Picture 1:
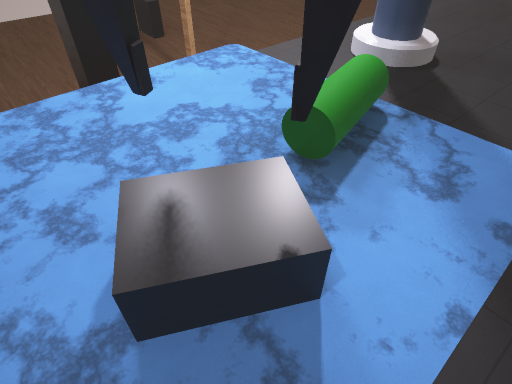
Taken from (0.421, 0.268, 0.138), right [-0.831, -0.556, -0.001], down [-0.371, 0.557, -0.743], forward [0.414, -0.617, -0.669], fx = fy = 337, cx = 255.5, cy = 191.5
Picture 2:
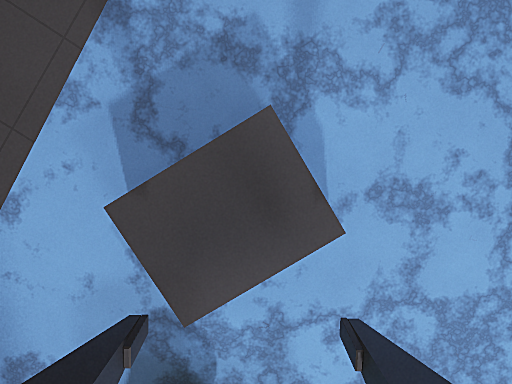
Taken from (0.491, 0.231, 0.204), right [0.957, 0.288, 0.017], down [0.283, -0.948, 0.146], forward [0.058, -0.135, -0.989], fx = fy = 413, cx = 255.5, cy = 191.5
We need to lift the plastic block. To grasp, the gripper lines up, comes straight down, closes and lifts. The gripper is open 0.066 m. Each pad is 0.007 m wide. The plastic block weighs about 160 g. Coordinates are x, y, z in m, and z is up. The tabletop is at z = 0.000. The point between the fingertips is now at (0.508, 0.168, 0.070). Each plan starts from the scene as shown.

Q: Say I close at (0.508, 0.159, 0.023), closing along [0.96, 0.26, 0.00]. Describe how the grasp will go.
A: It slips out as the fingers close.

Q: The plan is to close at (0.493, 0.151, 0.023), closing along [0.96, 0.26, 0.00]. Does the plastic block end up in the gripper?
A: No.

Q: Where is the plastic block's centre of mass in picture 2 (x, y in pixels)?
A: (227, 212)
